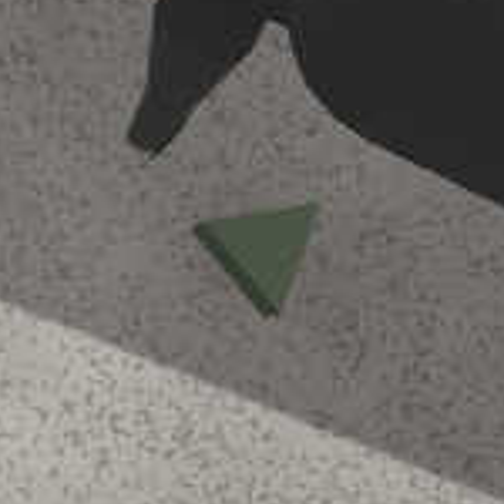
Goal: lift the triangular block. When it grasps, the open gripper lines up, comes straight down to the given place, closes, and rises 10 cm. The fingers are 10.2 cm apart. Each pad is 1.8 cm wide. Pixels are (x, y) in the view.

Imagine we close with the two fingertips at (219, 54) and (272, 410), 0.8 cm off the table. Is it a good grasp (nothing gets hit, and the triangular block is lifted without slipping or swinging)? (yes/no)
yes
